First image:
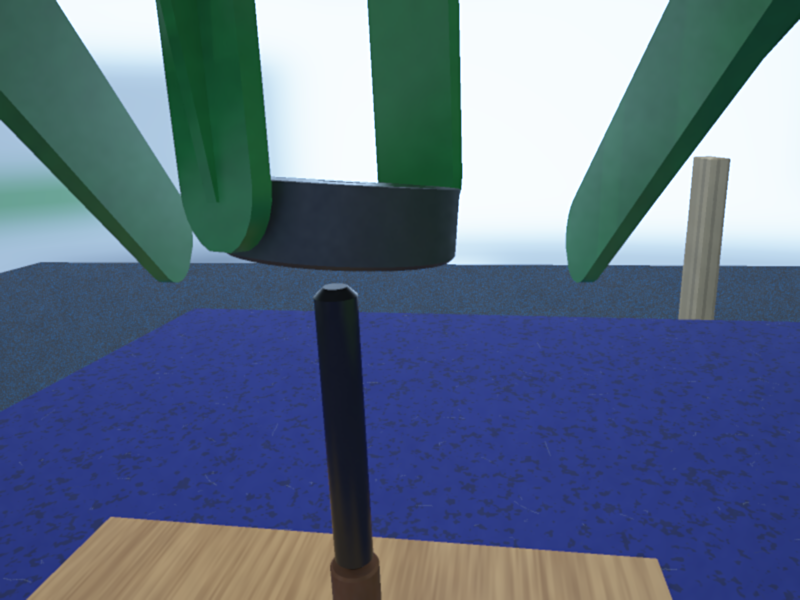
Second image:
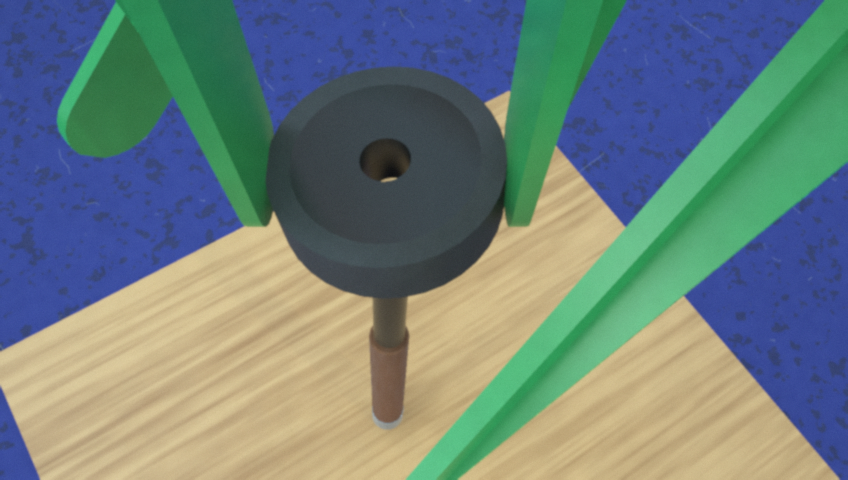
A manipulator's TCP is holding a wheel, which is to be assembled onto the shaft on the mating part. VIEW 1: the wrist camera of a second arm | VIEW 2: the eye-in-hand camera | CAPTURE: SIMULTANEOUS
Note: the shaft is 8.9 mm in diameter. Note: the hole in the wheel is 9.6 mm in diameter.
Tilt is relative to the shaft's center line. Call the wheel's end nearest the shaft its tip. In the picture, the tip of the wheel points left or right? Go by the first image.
left

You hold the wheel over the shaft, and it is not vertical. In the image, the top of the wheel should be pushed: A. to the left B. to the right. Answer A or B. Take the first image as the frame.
A

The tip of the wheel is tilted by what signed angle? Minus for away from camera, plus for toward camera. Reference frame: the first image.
+3°

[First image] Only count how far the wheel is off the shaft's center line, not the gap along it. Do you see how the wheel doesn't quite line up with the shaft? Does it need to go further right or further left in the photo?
It needs to go further left.

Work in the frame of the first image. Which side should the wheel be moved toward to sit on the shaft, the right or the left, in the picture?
left

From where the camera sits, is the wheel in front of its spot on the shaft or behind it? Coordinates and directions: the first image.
in front

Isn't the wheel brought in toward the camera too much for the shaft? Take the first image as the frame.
Yes
